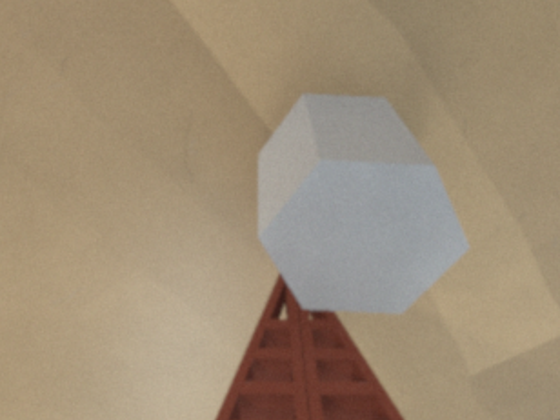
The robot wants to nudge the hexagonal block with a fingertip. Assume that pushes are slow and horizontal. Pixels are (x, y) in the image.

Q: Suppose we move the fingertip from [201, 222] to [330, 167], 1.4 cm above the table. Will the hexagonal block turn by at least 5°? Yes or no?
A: Yes
